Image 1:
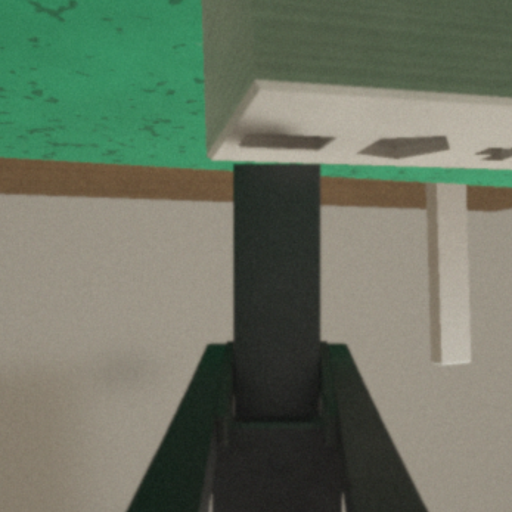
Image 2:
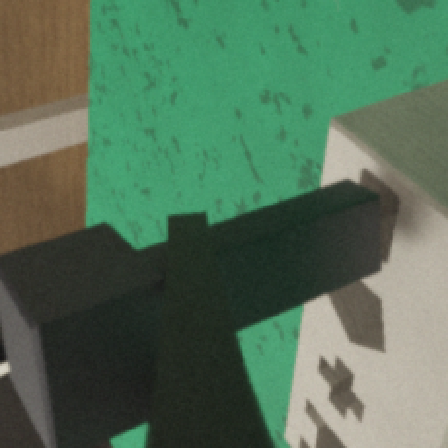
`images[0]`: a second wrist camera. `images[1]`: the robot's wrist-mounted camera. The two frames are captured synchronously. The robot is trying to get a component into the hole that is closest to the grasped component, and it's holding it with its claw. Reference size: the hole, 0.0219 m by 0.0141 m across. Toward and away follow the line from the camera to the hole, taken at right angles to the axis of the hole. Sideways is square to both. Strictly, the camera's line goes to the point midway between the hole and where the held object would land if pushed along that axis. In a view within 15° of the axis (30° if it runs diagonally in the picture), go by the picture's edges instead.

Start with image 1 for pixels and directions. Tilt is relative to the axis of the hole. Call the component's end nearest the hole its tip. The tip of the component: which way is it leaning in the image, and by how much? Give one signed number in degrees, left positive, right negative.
-2°

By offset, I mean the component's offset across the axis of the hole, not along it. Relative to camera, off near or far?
Near

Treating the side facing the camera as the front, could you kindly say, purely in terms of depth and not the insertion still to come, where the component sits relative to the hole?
In front of it

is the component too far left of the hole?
yes

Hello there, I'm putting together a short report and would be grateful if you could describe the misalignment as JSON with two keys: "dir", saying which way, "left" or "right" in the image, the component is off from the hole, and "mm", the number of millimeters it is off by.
{"dir": "left", "mm": 2.2}
